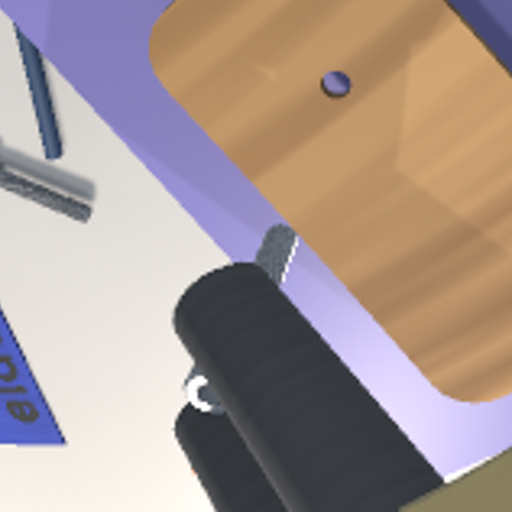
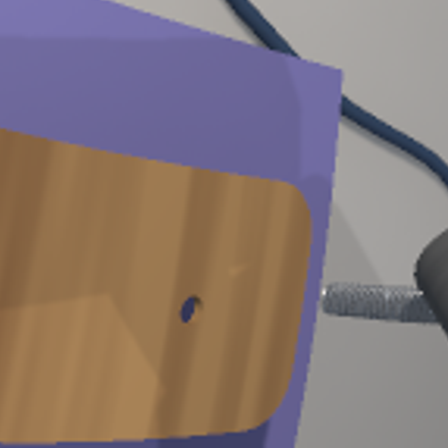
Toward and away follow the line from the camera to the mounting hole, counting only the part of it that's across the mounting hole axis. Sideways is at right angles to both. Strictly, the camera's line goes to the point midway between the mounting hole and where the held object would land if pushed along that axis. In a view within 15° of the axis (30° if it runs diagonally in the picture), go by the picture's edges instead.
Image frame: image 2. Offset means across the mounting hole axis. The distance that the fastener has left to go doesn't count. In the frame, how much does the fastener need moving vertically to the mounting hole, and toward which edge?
3.6 mm, toward the bottom edge
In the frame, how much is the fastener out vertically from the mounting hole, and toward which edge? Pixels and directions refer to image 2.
3.6 mm, toward the top edge
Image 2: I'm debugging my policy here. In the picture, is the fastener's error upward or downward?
Upward
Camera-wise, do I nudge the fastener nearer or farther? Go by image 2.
farther
